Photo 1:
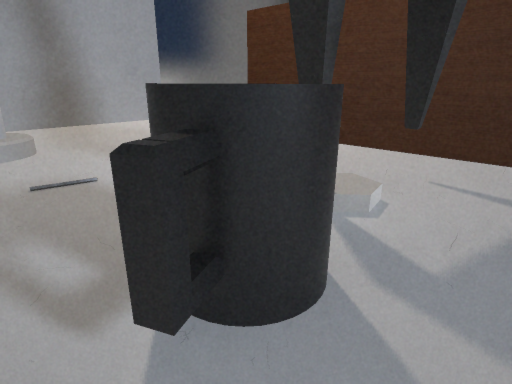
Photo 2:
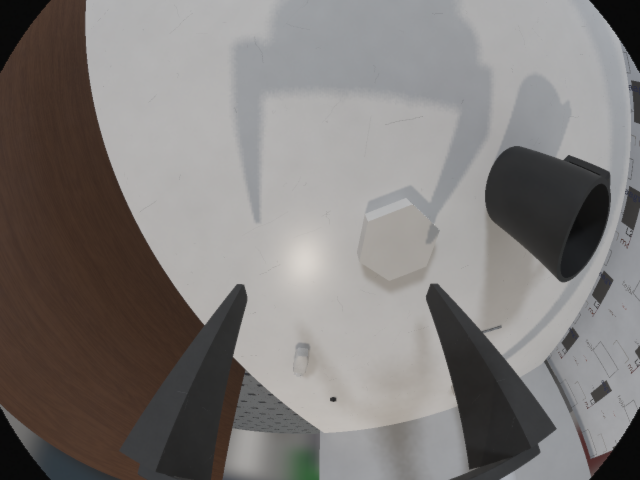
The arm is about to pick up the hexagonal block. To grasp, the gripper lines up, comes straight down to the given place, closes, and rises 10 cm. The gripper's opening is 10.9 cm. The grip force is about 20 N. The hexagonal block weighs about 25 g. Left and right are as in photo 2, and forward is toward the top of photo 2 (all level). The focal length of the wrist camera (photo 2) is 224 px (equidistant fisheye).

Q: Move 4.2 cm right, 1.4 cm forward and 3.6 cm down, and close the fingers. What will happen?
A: It's held firmly, and lifts cleanly.

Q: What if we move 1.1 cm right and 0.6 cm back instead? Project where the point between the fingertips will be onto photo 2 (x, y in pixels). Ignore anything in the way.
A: [358, 300]

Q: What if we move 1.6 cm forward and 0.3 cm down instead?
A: [340, 268]

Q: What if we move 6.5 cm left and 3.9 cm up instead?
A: [206, 341]

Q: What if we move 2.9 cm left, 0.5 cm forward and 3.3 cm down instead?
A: [293, 254]

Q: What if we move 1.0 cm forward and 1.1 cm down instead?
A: [339, 266]

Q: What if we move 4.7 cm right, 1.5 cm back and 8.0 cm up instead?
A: [450, 429]

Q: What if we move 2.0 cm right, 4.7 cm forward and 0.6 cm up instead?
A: [391, 222]
